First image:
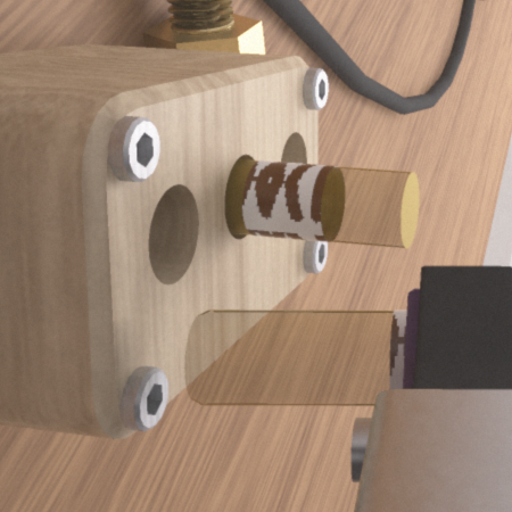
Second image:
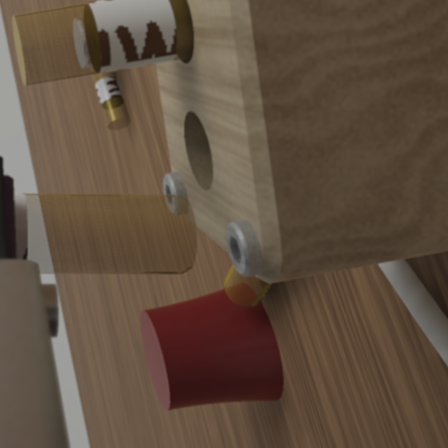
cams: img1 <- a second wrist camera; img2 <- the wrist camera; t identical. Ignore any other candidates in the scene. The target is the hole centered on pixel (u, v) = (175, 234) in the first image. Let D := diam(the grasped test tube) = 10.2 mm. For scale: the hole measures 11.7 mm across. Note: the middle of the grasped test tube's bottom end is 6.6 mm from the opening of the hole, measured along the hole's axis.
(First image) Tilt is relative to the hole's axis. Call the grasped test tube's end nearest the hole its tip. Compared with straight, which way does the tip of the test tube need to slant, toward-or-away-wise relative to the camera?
Away from the camera
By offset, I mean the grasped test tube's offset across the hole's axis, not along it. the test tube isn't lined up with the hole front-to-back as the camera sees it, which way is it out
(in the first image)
forward, toward the camera
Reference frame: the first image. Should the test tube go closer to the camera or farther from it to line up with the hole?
Farther
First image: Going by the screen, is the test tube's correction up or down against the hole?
The correction is up on the screen.
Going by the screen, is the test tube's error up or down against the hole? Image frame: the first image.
The error is down on the screen.
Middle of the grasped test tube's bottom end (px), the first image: (198, 356)
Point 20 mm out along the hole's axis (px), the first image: (340, 248)
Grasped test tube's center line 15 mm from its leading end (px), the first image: (335, 357)
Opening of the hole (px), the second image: (197, 150)
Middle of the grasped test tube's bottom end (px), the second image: (186, 233)
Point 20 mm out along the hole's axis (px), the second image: (63, 174)
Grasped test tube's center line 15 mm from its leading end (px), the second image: (72, 233)
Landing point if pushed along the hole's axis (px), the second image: (234, 225)
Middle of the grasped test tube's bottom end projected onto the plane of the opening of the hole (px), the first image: (142, 350)
